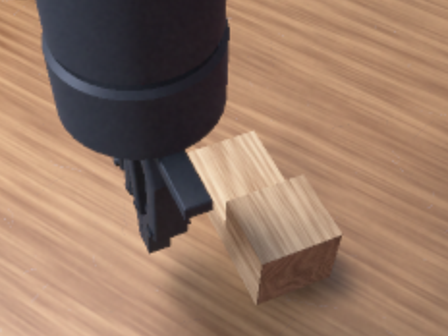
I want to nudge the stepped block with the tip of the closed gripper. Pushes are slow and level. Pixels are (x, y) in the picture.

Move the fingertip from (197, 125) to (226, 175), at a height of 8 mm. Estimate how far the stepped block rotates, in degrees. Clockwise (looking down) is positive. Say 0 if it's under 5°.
0
